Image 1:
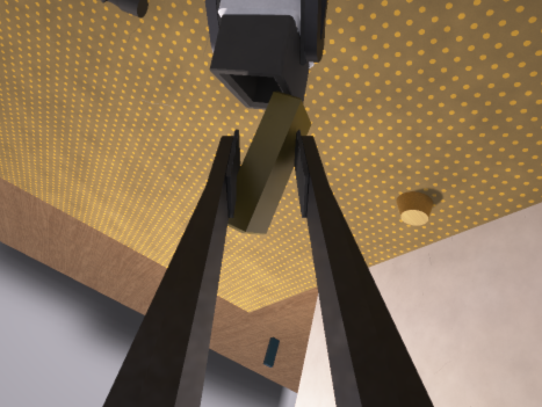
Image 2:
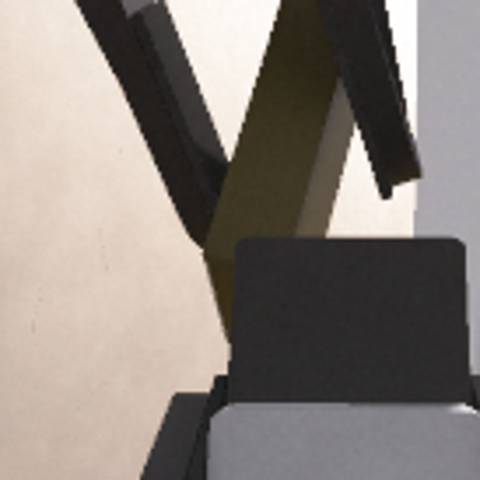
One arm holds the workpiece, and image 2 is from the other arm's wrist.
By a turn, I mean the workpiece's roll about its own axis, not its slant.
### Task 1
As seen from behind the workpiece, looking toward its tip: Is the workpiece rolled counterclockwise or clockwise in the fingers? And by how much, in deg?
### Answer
Counterclockwise, 16 deg
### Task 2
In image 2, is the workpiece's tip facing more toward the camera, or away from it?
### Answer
Toward
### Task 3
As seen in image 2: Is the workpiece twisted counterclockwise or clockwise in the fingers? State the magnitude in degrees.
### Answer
Clockwise, 16 deg
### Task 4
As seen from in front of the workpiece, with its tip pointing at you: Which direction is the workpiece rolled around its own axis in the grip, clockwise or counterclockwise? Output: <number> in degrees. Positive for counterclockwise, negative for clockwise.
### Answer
-16
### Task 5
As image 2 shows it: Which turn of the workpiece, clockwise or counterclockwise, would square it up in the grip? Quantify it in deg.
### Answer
Counterclockwise, 16 deg
